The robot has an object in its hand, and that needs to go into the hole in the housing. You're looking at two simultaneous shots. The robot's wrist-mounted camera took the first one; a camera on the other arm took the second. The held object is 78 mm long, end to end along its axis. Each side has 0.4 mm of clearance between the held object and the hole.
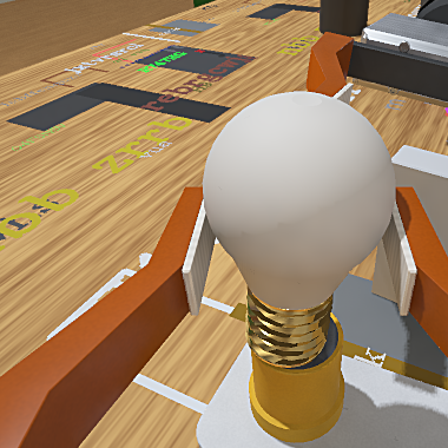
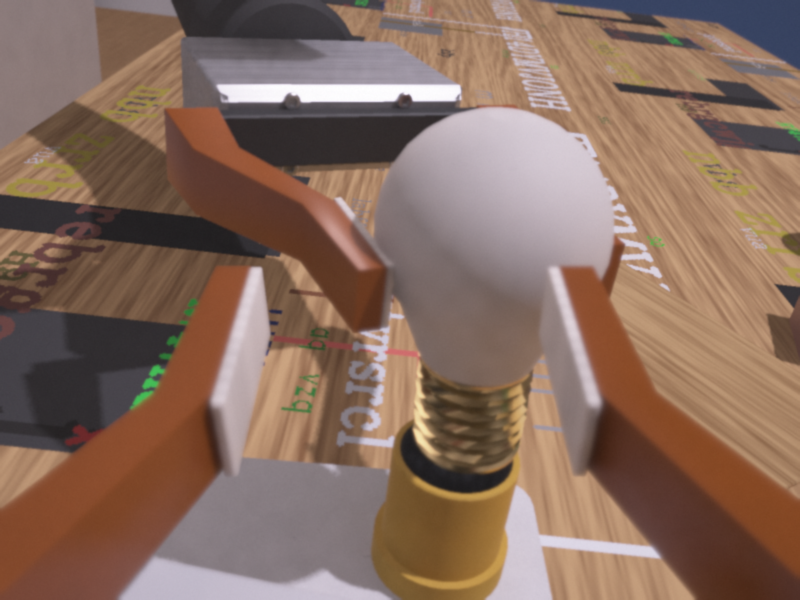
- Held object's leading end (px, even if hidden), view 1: (286,335)
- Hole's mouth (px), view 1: (296,333)
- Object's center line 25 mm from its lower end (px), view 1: (291,277)
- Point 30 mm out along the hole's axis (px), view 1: (296,264)
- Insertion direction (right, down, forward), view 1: [0.00, 0.81, 0.58]
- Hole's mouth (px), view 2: (456,452)
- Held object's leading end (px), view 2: (466,438)
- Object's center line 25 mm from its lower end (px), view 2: (476,352)
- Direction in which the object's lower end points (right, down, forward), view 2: [-0.04, 0.84, 0.53]
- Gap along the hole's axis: 1.8 mm
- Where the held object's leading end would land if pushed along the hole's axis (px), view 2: (465,444)
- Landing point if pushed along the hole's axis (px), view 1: (286,338)
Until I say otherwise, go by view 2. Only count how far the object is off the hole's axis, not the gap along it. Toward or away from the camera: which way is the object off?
Away from the camera
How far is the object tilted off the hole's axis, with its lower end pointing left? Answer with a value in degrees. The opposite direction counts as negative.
-3
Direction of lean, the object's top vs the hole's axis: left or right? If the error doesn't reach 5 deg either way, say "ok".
ok
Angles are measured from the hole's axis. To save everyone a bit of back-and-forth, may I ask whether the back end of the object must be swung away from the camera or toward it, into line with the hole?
Away
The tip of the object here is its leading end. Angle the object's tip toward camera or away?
toward
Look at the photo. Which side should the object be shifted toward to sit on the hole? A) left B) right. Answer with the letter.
A
